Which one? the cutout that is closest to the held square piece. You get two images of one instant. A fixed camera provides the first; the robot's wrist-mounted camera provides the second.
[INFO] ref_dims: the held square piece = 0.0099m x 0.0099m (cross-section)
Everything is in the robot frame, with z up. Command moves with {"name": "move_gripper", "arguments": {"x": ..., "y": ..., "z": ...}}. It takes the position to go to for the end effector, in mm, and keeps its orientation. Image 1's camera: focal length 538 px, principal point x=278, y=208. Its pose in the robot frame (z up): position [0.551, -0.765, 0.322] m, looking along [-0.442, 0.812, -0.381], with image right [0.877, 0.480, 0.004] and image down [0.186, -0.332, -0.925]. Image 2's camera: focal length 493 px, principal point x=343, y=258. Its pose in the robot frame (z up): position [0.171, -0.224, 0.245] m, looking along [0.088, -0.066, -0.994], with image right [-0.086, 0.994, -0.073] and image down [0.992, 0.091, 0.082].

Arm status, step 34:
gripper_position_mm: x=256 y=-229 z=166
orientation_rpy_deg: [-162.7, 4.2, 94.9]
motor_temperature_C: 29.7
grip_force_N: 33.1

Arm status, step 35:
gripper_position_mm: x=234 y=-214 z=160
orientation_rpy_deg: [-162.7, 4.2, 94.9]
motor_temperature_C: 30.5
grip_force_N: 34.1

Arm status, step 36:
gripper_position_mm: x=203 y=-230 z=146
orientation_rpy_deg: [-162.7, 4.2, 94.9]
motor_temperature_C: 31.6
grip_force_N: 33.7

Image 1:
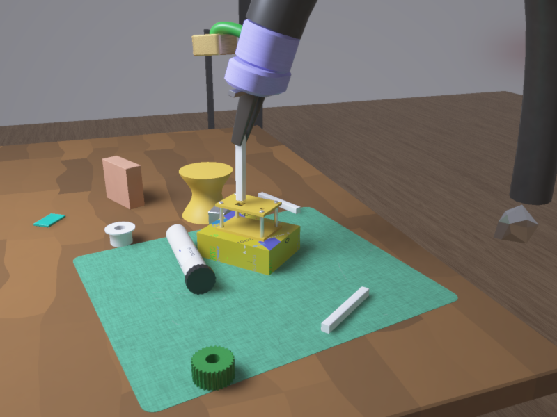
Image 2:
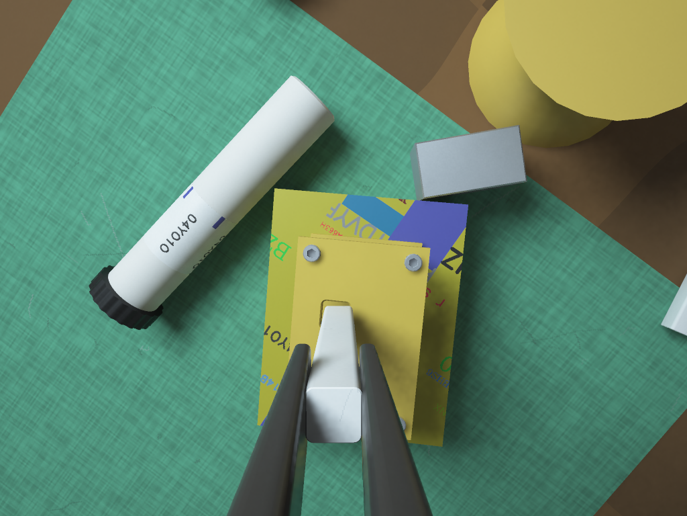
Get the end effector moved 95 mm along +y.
{"name": "move_gripper", "arguments": {"x": 203, "y": -135, "z": 146}}
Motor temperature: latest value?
31.6 C
